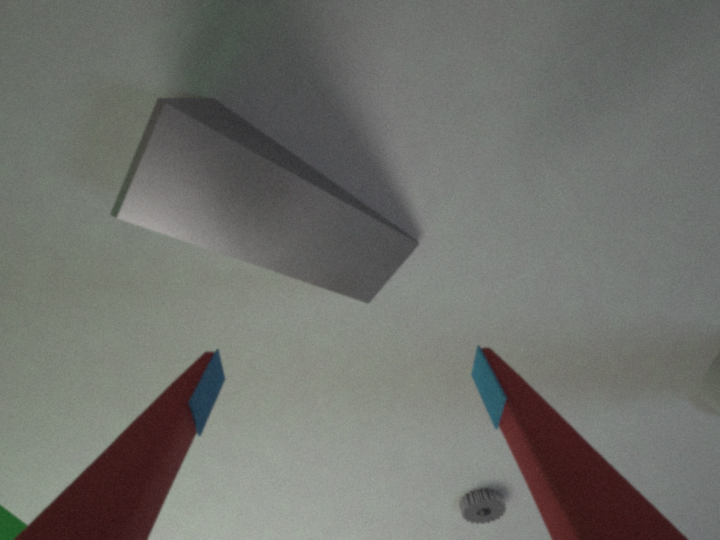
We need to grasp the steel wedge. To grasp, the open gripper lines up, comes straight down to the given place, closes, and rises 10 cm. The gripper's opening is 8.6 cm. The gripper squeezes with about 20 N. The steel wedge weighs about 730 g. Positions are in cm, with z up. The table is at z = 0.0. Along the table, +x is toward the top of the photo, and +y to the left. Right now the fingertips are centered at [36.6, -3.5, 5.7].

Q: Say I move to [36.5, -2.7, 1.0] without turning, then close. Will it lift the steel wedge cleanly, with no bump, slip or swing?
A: No

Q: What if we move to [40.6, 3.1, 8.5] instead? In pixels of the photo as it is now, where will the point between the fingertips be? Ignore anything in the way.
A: [29, 312]

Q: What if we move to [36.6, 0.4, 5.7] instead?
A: [234, 364]

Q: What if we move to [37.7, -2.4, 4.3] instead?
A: [317, 312]

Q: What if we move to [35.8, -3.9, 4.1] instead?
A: [359, 349]
